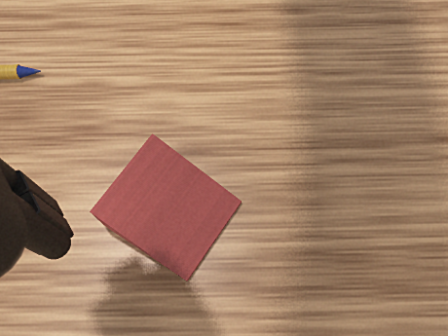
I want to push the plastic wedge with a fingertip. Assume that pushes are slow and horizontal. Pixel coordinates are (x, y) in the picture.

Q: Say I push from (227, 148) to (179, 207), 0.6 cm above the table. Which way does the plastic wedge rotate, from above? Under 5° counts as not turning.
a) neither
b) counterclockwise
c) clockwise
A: c
